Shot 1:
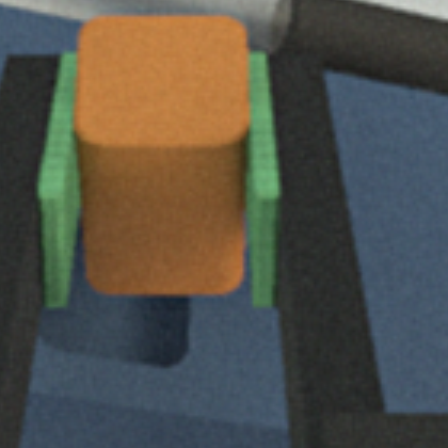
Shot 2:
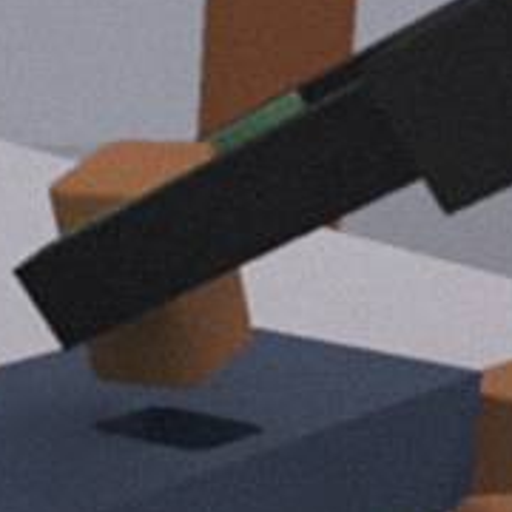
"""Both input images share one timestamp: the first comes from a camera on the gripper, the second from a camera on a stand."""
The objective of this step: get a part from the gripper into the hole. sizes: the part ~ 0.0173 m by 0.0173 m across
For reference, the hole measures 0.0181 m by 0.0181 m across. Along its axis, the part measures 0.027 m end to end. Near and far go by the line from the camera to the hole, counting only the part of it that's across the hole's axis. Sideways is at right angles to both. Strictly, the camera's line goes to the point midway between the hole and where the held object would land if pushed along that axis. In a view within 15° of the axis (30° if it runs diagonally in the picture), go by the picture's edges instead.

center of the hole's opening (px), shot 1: (115, 288)
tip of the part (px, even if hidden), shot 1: (165, 232)
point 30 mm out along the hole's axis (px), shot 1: (196, 154)
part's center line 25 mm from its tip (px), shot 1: (162, 87)
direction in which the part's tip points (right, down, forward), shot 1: [0.00, 0.64, 0.77]
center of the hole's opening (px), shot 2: (178, 427)
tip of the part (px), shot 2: (174, 356)
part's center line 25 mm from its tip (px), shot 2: (134, 180)
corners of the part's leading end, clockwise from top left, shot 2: (89, 379), (155, 324), (257, 332), (194, 389)
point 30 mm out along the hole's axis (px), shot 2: (191, 200)
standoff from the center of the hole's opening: 0.86 cm
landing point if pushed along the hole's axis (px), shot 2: (170, 418)
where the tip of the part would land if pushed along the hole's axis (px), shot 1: (143, 267)
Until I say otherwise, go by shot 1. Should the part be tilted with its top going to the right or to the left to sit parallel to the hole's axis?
right
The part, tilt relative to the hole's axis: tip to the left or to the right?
right
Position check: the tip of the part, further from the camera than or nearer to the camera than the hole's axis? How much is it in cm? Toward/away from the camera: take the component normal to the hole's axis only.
further, 0.44 cm
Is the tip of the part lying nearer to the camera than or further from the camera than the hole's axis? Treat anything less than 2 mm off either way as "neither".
further
